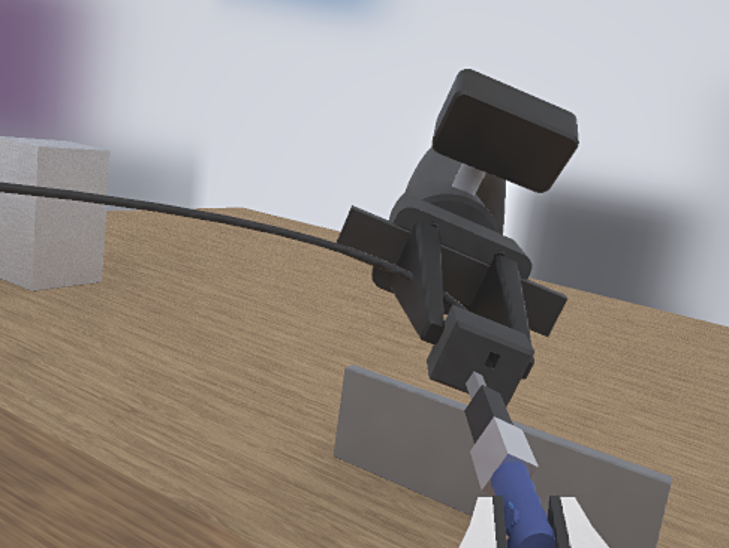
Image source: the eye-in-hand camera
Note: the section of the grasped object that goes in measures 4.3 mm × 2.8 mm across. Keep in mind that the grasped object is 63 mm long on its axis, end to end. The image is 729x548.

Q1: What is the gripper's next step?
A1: Tilt the grasped object's back end 2° to the left and 6° nearer to the camera, pivoting on its tip. Twist it 7° anticlockwise, as seen from its back end. Move the grasped object 7 mm to the right and 5 mm further from the camera. Then slide it straight in.
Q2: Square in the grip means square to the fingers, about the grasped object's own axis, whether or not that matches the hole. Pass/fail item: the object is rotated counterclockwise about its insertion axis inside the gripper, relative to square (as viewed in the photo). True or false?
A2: False
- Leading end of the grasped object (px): (473, 379)
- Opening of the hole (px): (492, 360)
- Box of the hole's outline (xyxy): [483, 351, 500, 369]
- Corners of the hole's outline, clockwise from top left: (490, 351), (500, 355), (493, 369), (483, 365)
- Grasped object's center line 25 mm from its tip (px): (492, 431)
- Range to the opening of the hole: 20.1 cm
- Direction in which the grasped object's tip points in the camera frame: [-0.15, -0.33, 0.93]
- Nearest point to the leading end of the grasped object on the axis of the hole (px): (501, 386)
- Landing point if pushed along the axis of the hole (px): (466, 353)
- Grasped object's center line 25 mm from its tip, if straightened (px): (486, 424)
